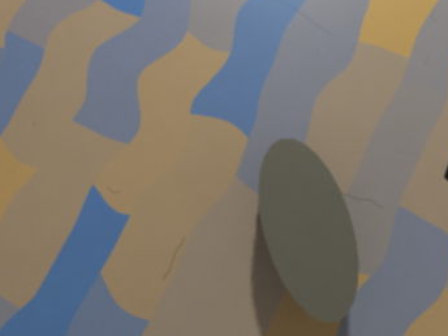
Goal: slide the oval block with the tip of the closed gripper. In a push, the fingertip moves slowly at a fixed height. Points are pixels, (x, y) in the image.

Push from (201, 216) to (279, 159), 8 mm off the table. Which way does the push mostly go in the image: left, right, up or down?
right

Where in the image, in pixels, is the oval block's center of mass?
(305, 224)

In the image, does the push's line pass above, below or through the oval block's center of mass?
Above it

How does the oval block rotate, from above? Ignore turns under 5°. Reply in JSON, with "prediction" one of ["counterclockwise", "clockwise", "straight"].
{"prediction": "clockwise"}
